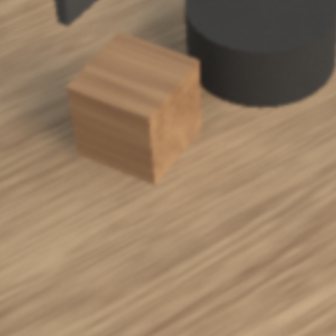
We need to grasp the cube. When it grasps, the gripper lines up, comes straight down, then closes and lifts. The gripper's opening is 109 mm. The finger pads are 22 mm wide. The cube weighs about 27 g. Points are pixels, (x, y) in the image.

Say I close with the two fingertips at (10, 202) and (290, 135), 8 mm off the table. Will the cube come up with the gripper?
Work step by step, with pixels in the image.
Way in: clear.
The fingers overlap it by 28 mm from their tips.
They meet a corner or a slope.
That's too steep for friction to hold.
Answer: No
